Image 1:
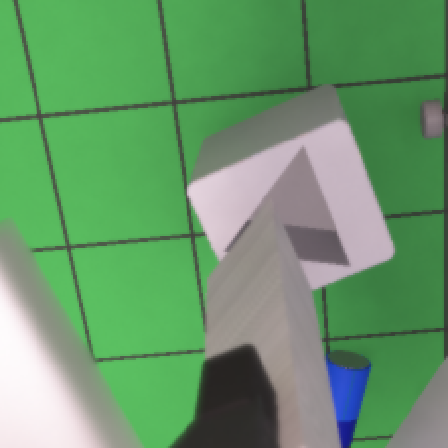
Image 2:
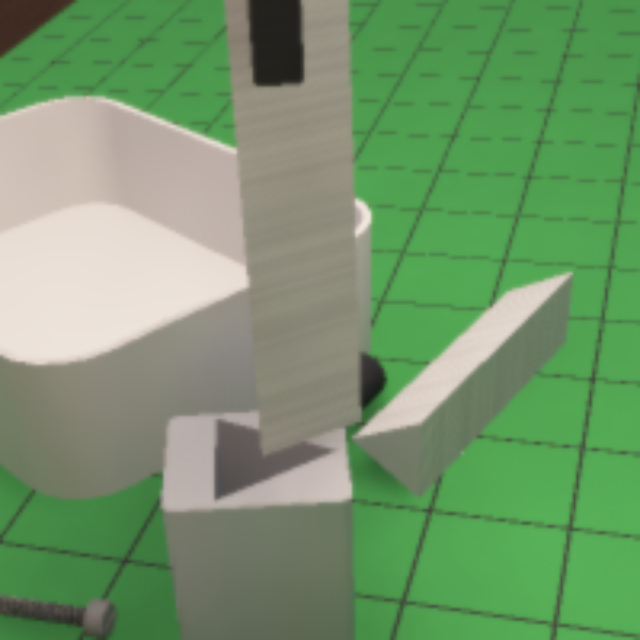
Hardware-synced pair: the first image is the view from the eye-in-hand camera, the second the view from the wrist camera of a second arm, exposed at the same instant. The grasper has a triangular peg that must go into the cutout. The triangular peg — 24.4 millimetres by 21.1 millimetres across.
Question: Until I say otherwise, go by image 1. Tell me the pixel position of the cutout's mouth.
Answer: (292, 222)

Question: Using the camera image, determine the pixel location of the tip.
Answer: (263, 255)

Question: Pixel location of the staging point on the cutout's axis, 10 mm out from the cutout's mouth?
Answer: (293, 235)

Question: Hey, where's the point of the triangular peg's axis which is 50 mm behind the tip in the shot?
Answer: (274, 369)

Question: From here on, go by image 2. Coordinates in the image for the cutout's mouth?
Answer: (255, 455)

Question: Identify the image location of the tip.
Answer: (294, 425)

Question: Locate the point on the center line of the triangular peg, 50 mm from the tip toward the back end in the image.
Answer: (279, 190)

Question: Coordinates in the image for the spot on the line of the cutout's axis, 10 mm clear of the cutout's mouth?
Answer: (252, 416)

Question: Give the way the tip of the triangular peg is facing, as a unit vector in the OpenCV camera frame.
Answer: [0.06, 0.83, 0.55]

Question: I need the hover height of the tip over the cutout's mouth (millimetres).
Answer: 4.8 mm

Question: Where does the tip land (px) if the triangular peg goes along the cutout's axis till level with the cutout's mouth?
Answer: (295, 444)

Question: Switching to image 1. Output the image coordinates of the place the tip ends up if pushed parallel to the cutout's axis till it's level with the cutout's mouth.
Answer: (263, 249)

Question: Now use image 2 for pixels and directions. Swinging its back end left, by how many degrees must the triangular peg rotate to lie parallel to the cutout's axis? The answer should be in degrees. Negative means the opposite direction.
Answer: 0

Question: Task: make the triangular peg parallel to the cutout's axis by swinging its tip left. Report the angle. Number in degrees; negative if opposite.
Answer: 0

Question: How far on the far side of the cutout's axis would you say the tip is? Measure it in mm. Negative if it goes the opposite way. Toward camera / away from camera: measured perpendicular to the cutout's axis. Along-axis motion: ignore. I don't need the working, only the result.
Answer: +3.1

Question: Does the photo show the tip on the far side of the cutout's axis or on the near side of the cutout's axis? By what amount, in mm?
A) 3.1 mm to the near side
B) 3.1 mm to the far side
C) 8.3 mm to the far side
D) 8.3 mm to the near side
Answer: B

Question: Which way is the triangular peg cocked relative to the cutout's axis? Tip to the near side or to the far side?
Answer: Near side

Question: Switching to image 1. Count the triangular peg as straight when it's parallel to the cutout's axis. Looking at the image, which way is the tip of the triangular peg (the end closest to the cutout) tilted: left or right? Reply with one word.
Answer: left

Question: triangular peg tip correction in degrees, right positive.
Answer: 3
